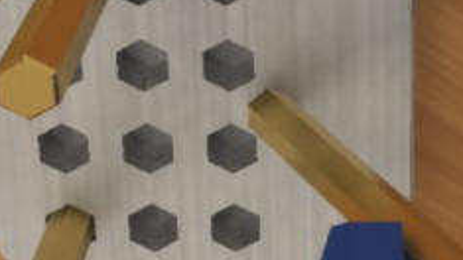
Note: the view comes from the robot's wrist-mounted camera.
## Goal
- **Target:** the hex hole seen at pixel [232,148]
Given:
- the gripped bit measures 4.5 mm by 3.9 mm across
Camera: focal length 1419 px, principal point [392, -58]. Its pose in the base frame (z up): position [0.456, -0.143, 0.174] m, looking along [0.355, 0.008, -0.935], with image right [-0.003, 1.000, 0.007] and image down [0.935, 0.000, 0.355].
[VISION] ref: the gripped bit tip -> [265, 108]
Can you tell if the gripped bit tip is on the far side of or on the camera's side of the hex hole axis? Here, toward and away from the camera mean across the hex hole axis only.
camera's side
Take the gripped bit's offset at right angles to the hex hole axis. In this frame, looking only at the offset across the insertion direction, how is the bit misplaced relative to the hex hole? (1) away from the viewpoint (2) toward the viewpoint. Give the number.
2
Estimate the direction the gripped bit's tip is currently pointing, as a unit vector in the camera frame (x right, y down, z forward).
[-0.53, -0.33, 0.78]
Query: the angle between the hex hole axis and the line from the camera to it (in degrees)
29.6
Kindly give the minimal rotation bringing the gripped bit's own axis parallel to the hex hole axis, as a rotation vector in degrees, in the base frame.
[32, -2, 0]
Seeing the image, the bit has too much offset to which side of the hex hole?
The right
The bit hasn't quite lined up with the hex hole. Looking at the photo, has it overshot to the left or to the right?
It has overshot to the right.
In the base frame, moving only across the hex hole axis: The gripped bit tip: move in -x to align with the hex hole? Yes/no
no
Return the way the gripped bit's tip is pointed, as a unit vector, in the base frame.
[-0.03, -0.52, -0.85]
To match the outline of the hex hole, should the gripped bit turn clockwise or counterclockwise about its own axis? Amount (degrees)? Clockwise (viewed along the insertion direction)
0.0 degrees
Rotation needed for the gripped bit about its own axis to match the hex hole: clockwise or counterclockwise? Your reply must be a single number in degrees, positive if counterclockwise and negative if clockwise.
0.0
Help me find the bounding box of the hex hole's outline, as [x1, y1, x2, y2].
[206, 124, 257, 172]
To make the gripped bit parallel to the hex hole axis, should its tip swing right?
yes
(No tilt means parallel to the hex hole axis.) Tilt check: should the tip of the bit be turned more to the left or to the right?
right
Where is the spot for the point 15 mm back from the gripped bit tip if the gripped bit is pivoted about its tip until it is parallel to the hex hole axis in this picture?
[251, 193]
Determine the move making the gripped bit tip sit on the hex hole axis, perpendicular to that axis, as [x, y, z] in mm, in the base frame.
[4.7, -3.4, 0.0]
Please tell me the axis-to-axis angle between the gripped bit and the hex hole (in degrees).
31.6
